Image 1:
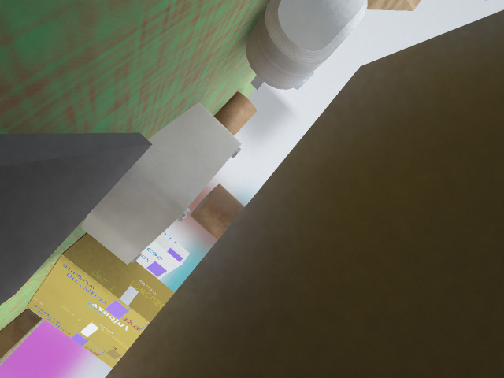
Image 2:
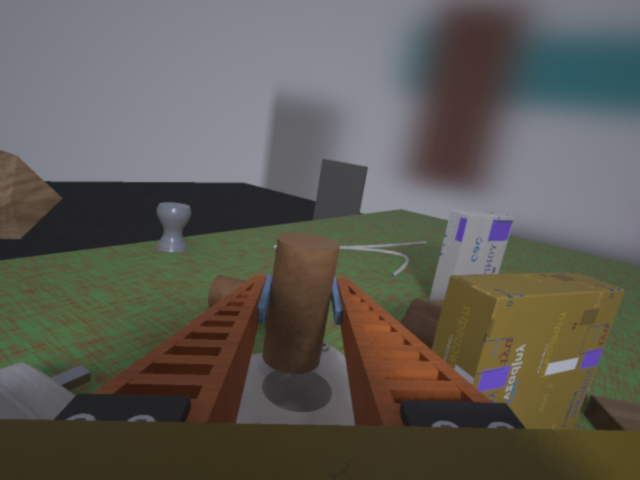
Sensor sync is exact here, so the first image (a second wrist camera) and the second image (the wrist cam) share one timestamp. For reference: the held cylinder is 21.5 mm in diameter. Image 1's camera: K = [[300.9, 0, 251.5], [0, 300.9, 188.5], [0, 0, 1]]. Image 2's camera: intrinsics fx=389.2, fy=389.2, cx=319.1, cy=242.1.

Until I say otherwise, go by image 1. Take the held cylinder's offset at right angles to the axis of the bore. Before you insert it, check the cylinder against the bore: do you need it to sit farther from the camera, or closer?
Closer

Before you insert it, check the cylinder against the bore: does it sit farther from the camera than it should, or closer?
Farther

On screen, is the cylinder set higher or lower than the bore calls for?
higher

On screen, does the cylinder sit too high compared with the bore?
Yes
